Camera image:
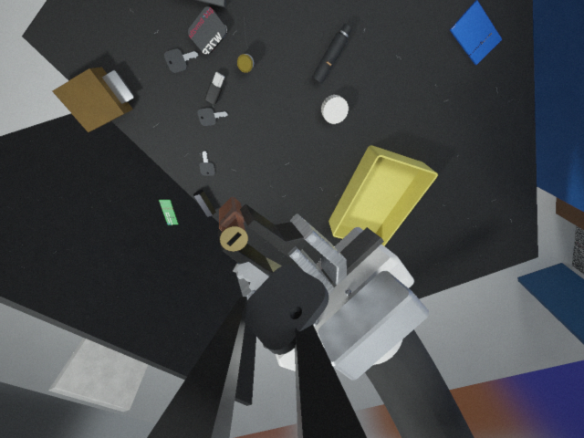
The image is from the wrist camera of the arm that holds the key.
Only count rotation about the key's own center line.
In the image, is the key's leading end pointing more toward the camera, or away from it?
away

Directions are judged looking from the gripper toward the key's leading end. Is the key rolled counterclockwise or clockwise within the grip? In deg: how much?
counterclockwise, 34 deg
